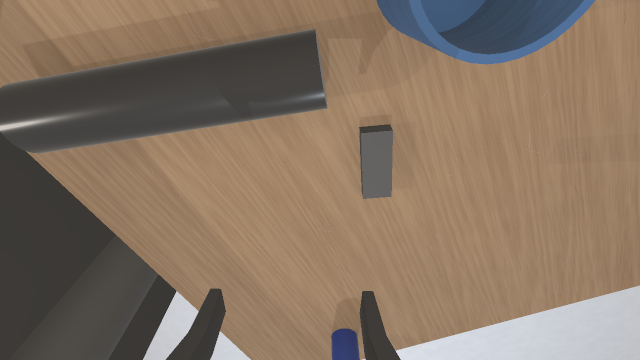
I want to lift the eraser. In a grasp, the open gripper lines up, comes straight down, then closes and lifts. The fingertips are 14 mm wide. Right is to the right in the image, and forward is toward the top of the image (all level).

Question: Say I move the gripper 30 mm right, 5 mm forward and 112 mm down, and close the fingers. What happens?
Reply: A finger hits the eraser on the way in.
